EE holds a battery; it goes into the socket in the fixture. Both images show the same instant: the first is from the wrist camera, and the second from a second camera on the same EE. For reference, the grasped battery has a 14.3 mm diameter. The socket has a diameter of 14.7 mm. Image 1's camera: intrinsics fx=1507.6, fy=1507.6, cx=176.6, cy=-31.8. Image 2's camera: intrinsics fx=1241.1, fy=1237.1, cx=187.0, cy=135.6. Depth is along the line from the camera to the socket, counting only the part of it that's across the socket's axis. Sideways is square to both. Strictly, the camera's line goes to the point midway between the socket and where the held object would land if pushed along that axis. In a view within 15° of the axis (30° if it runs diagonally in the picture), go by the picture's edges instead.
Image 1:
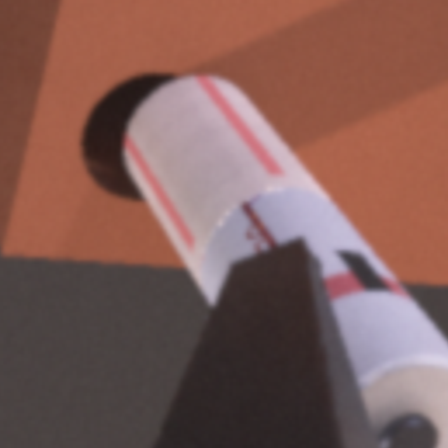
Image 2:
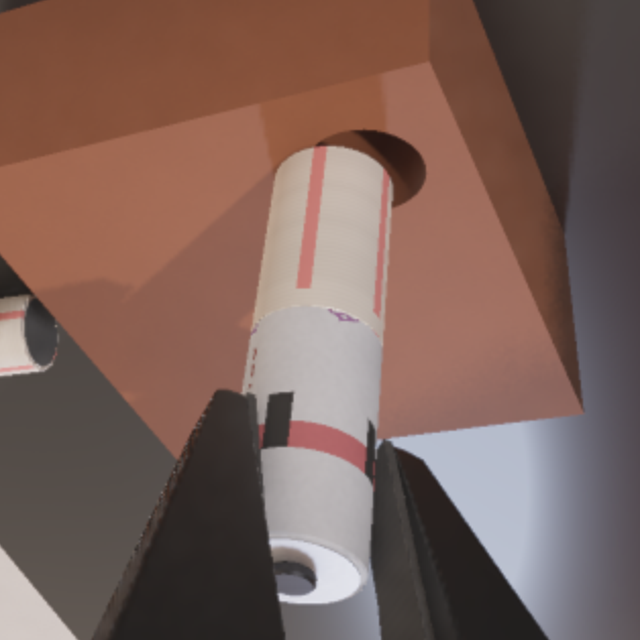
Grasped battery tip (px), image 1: [189, 136]
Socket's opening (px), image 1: [149, 137]
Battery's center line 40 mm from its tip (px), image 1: [348, 360]
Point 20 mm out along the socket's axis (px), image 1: [210, 230]
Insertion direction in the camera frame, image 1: [-0.30, -0.33, 0.90]
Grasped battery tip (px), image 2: [333, 185]
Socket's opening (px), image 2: [364, 172]
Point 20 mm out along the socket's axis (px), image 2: [359, 306]
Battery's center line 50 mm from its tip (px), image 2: [291, 572]
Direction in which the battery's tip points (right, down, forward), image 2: [0.16, -0.70, 0.69]
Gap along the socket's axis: 0 mm
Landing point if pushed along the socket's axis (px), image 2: [333, 182]
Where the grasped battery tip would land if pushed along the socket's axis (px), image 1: [188, 135]

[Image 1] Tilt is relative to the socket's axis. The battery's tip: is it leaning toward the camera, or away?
toward

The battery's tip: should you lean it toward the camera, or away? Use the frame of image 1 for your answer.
away

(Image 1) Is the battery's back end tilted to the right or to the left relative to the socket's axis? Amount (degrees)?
0°

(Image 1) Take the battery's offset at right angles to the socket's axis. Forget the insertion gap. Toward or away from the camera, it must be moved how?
Toward the camera

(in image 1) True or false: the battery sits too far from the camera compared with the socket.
True
